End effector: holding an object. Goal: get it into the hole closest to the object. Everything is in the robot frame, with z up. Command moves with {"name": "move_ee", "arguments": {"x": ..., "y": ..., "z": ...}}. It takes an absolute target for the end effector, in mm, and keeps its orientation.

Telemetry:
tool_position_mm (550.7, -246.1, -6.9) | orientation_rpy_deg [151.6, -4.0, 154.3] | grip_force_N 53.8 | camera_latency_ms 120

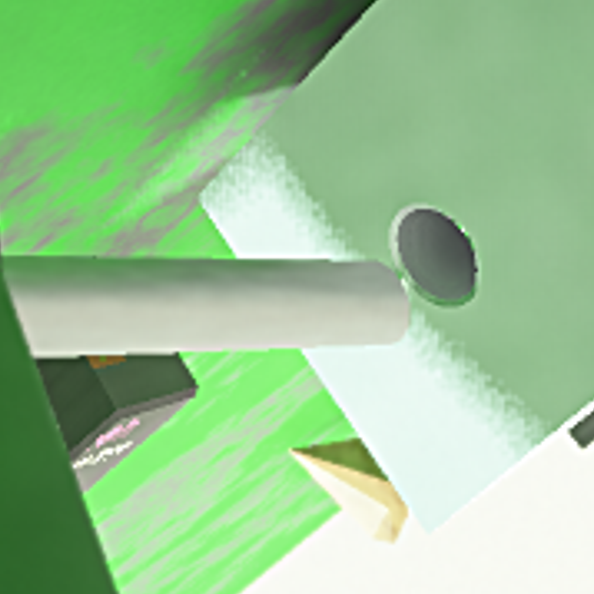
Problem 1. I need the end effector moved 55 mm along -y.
{"name": "move_ee", "arguments": {"x": 550.7, "y": -301.1, "z": -6.9}}
